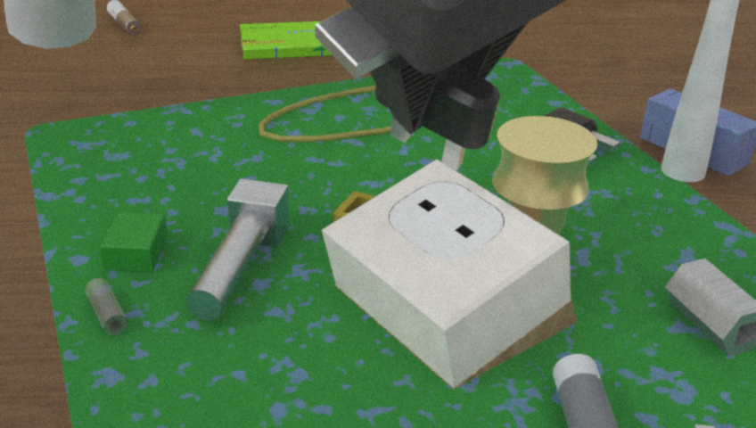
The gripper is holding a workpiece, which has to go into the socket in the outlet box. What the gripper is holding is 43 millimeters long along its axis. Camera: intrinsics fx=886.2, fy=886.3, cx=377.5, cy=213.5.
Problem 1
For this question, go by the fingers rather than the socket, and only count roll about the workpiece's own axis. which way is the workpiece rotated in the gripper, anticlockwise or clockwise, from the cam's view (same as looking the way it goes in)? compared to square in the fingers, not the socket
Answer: anticlockwise
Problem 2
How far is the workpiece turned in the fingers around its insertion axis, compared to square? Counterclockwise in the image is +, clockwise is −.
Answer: 19°
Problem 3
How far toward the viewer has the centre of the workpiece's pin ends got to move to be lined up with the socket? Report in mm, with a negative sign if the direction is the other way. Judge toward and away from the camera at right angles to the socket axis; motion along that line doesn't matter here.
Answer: 6
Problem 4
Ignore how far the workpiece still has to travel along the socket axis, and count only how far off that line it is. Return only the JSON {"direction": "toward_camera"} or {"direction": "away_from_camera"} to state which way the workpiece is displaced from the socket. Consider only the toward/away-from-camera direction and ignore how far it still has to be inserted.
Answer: {"direction": "away_from_camera"}
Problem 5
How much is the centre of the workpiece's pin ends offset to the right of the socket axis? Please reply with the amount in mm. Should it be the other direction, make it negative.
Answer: -4
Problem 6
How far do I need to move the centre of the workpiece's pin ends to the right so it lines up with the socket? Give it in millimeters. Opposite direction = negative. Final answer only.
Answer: 4
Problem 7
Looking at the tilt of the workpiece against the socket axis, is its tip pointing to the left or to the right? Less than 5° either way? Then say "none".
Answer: left
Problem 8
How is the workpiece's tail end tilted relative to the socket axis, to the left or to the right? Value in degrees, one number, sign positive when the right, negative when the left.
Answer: 11
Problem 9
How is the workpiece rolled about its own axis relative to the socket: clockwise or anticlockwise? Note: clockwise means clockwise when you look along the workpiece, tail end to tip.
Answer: anticlockwise
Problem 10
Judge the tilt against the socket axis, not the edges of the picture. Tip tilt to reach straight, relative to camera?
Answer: 16° toward the camera.
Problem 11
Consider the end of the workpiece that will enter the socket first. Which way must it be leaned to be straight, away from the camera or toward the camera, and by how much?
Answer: Toward the camera, 16°
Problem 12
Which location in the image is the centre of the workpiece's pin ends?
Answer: (425, 150)
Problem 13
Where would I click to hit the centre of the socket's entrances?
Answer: (445, 218)
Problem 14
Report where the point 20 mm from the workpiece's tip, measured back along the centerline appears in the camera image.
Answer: (431, 114)
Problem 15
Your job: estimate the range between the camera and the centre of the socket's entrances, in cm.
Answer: 34.0 cm
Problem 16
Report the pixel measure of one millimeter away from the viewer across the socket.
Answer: 1.7
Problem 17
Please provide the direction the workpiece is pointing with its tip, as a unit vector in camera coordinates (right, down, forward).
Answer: [-0.06, 0.56, 0.82]
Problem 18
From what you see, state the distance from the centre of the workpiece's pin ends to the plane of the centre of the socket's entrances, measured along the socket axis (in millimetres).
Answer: 29
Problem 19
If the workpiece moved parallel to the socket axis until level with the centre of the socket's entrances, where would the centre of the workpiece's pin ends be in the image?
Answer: (434, 209)
